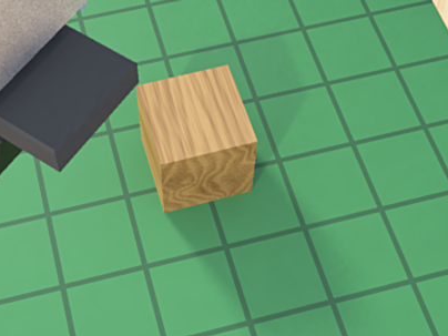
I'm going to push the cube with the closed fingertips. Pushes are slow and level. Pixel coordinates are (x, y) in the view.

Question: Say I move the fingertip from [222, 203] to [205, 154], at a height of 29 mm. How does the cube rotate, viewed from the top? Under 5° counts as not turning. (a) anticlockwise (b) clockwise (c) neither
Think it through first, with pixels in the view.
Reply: In the view, it goes mostly up.
The center of mass is at [195, 140]. Projected to the push's height, it's at [195, 125].
The push's line passes through the center of mass.
Pushing up, through the center of mass, slides it with almost no turn.
Answer: c
